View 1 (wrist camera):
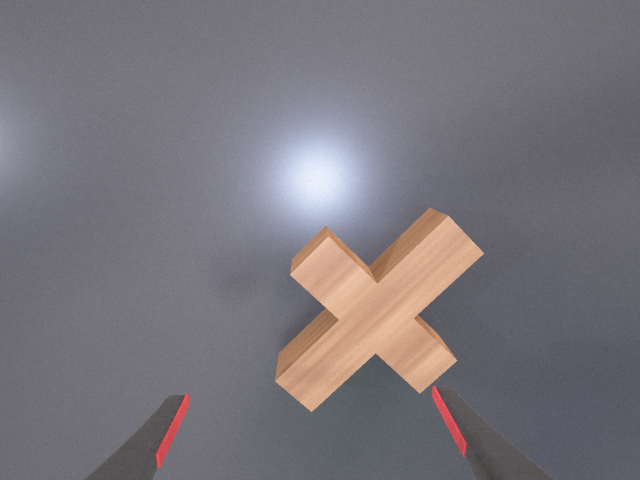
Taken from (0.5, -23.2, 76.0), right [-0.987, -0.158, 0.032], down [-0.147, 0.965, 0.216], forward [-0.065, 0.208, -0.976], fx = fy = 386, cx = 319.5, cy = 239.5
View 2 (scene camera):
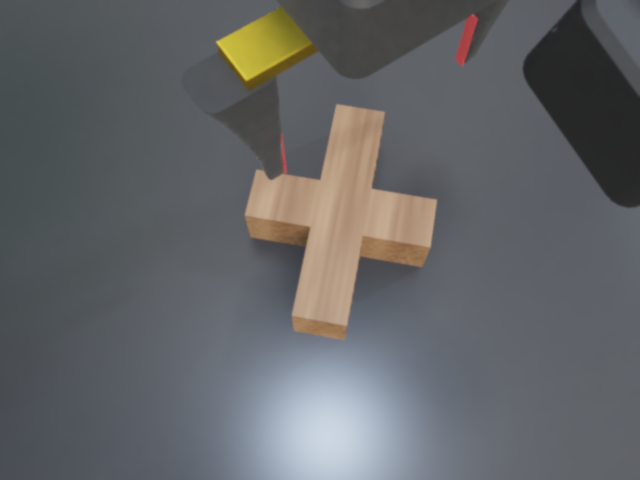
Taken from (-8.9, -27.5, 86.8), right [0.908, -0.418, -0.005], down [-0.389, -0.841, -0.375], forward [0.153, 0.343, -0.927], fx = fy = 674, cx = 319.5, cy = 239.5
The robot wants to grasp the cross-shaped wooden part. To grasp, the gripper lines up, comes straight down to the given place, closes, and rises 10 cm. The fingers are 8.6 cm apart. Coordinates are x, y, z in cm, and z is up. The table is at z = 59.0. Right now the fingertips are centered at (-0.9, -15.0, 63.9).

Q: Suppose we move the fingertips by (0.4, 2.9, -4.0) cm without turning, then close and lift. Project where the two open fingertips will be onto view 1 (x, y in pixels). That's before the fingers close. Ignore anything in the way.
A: (201, 400) and (384, 394)

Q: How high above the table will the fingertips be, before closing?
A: 0.9 cm

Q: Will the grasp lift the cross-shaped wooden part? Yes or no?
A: No

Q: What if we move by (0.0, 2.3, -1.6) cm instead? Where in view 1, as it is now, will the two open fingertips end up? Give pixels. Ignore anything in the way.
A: (196, 424) and (407, 418)

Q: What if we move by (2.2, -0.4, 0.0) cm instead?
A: (126, 381) and (374, 373)

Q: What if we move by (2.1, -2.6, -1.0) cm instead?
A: (144, 311) and (382, 305)

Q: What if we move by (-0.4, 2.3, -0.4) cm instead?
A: (197, 447) and (425, 439)

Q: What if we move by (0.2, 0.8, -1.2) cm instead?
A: (192, 397) and (414, 390)
